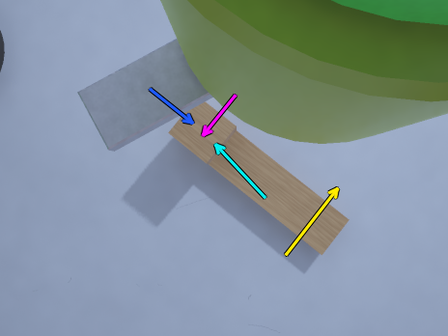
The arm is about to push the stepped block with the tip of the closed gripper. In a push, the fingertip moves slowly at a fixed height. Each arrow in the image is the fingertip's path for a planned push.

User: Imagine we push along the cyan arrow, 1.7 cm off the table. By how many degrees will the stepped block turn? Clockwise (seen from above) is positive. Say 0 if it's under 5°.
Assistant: 0
